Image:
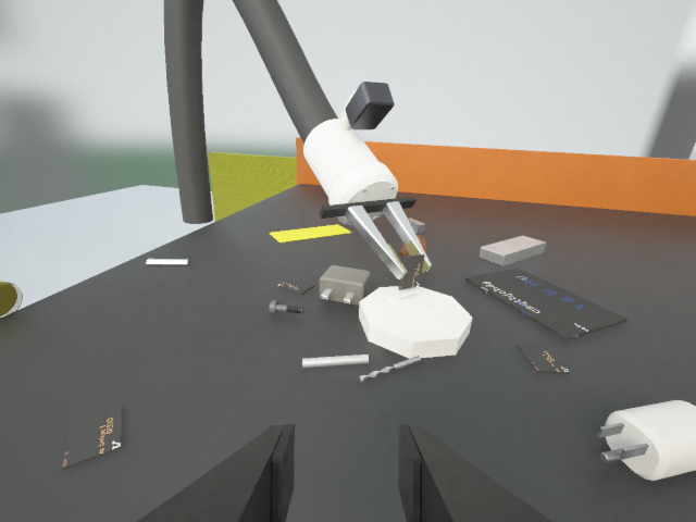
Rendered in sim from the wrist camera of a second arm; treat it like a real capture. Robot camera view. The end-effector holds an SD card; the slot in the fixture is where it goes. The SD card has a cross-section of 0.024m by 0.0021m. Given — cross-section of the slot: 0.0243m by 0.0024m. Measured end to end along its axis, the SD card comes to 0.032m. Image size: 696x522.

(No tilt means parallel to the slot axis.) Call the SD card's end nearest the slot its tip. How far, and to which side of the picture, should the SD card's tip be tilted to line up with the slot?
3° to the right
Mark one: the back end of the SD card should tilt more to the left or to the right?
left
